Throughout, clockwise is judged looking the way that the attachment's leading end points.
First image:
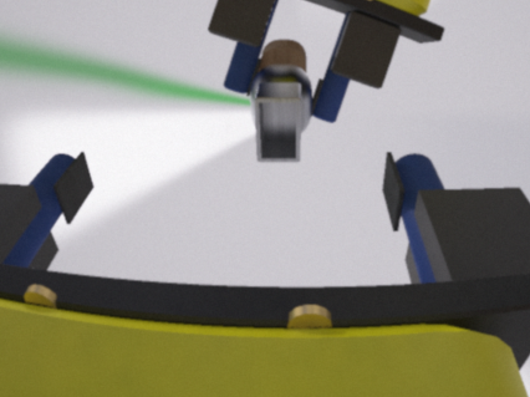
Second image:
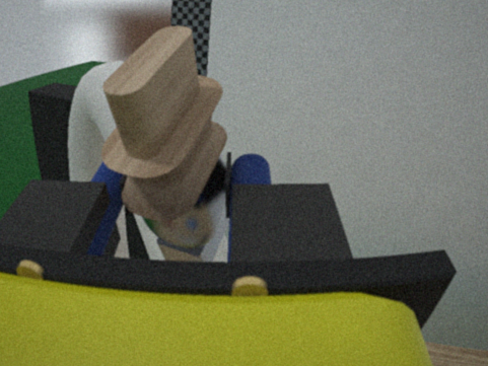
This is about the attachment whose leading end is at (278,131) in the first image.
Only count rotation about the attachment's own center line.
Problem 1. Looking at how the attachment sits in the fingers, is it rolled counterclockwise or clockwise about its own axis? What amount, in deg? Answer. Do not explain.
19° clockwise

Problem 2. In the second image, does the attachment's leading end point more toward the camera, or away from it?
Away
